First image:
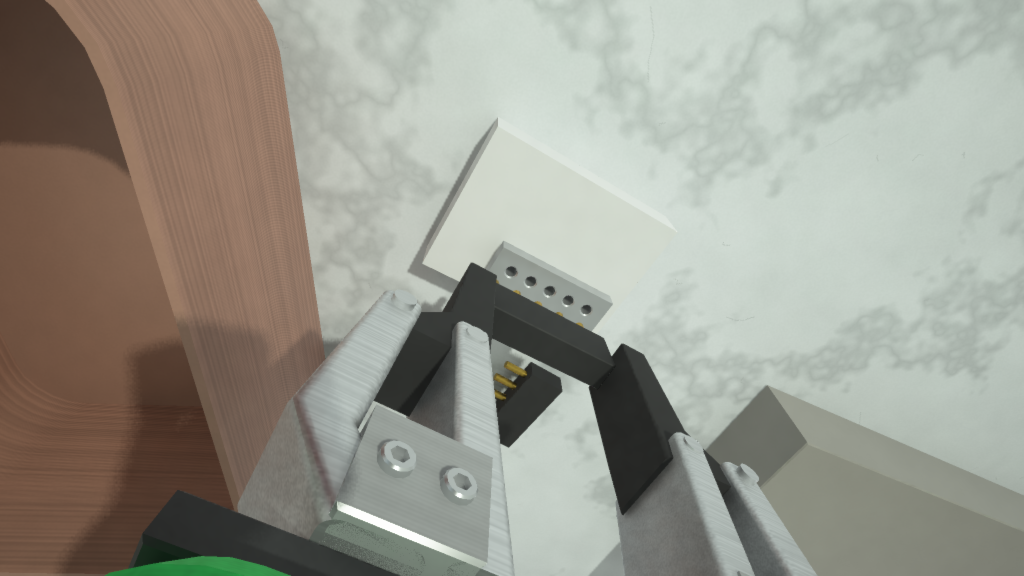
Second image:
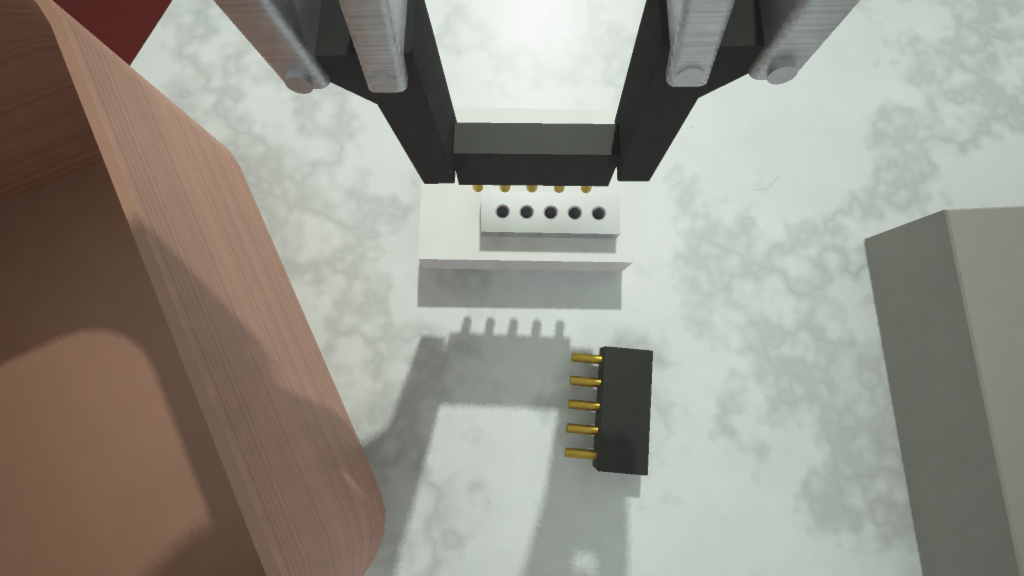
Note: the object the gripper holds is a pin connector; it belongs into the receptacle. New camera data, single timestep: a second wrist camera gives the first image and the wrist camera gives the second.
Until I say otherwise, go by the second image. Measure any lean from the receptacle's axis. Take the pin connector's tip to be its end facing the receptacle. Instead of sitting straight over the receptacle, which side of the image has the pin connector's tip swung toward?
Right

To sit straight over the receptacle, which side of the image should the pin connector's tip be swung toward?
Left

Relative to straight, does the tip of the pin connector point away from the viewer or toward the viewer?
toward

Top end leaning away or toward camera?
away

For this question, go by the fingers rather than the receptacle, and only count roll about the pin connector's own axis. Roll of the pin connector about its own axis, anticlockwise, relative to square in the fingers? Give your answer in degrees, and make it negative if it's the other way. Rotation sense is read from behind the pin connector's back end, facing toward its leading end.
0
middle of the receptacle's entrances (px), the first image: [549, 291]
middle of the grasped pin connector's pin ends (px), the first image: [537, 305]
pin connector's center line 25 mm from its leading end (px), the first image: [545, 344]
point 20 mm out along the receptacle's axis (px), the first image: [554, 322]
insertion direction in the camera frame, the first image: [-0.02, -0.49, 0.87]
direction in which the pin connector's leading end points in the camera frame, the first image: [-0.04, -0.41, 0.91]
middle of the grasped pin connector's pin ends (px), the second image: [531, 187]
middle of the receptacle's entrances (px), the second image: [550, 212]
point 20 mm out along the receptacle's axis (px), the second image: [558, 190]
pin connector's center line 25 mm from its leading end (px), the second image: [535, 143]
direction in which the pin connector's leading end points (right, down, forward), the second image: [0.00, 0.26, 0.97]
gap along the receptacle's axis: 18 mm
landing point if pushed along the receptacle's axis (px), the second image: [528, 207]
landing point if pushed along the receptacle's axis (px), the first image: [534, 279]
